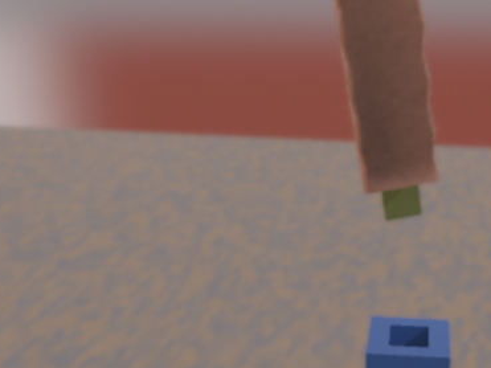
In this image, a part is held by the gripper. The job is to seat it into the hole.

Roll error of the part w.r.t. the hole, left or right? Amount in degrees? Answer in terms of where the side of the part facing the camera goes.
right, 8°
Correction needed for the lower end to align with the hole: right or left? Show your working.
Lower end at [401, 206], hole at [408, 335]
Gap along the axis ≈ 20.0 mm
Pushed straight in, it lands at [393, 337]
Its miss has a component of 14.9 px left
Scale that way ≈ 6.59 px/mm
Offset = 14.9 / 6.59 = 2.3 mm
Answer: right
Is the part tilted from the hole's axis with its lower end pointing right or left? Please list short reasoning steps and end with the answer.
Lower end at [401, 206]
20 mm back along its center line: [382, 63]
If it were straight, that would be at [409, 52]
The difference has a component of 25.4 px left
At about 7.86 px/mm, that's 25.4 / 7.86 = 3.2 mm
Its back end leans asin(3.2 / 20) = 9° that way, so its lower end points right
Answer: right
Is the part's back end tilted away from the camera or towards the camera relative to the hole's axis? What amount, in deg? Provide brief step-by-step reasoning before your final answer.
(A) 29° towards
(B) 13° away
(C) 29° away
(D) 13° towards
If it were straight, the part would be seen about 75° from end-on
It's seen about 62° from end-on
Its back end leans 75 - 62 = 13° towards the camera, so its lower end points away from the camera
Answer: D
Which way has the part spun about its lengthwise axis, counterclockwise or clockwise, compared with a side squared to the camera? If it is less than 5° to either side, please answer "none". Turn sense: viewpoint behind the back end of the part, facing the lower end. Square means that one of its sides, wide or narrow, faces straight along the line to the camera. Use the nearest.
none
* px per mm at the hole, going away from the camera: 2.6
